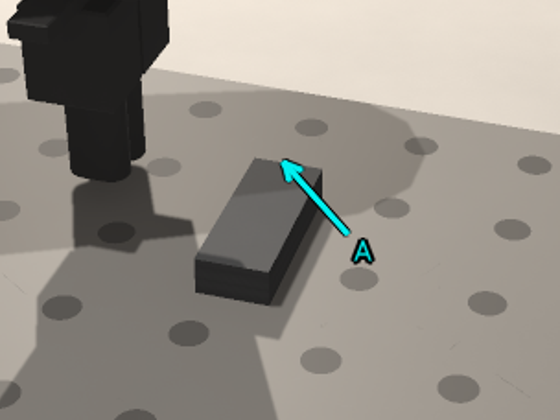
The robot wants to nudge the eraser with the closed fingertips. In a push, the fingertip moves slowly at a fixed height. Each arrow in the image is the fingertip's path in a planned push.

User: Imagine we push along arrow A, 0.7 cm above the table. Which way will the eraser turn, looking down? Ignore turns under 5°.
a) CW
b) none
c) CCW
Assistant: c
